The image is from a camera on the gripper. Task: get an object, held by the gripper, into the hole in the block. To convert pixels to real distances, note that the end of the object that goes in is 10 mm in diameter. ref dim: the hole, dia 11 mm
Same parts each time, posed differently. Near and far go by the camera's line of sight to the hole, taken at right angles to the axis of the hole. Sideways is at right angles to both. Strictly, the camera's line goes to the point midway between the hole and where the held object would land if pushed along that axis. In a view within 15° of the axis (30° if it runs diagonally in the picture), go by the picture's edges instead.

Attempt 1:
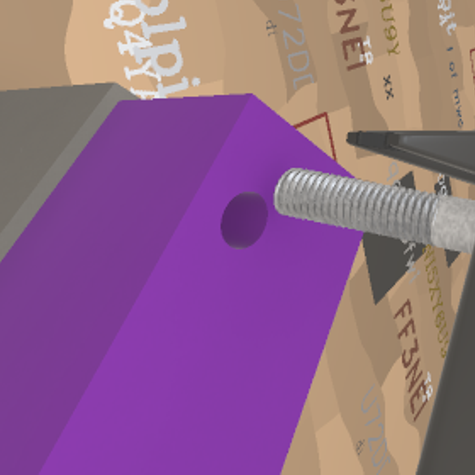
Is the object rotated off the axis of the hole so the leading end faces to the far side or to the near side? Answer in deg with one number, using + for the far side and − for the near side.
-10
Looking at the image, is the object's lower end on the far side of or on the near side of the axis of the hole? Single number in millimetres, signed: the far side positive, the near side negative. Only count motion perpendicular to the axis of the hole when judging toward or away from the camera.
7.2
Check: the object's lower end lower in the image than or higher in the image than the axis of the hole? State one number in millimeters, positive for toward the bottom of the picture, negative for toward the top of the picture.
-6.1
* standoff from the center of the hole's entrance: 2.7 mm

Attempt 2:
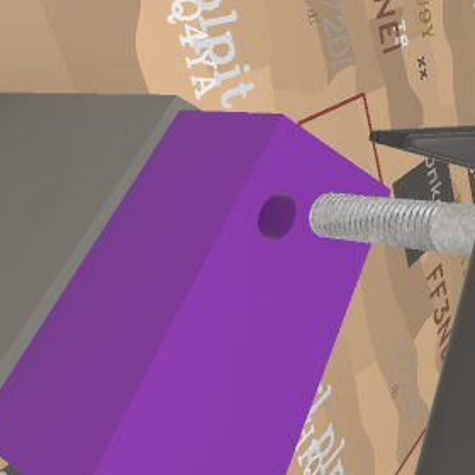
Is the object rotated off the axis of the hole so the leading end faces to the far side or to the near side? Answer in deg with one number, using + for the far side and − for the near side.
3
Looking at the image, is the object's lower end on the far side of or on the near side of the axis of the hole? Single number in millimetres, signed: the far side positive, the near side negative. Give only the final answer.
0.4
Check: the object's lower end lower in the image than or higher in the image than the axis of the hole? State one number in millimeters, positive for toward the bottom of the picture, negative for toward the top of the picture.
-2.2
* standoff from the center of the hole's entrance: 14.5 mm

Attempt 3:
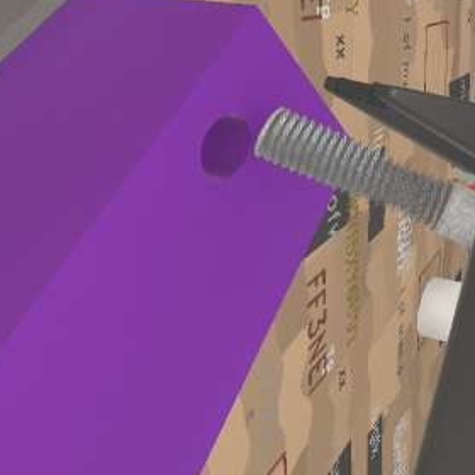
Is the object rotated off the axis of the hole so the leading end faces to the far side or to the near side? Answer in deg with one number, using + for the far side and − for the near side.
-23
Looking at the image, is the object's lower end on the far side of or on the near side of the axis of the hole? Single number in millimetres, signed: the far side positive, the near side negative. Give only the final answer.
5.2
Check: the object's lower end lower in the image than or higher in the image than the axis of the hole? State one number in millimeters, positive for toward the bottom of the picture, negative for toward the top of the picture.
-3.9
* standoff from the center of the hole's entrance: 3.2 mm

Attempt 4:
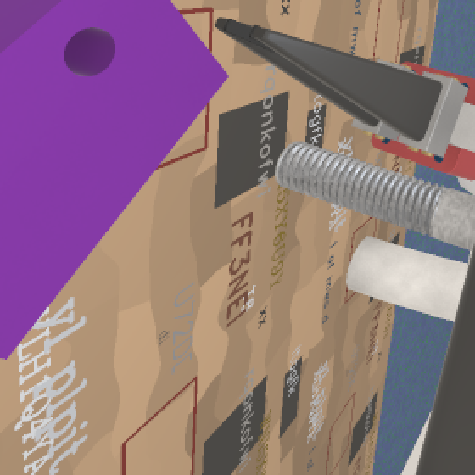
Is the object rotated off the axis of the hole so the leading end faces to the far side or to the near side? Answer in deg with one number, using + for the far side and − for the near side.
1
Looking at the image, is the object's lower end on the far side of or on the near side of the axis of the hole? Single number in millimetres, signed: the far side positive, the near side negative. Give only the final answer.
9.0
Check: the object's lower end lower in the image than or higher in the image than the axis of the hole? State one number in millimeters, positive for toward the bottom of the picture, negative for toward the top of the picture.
11.1
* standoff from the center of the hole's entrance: 49.0 mm
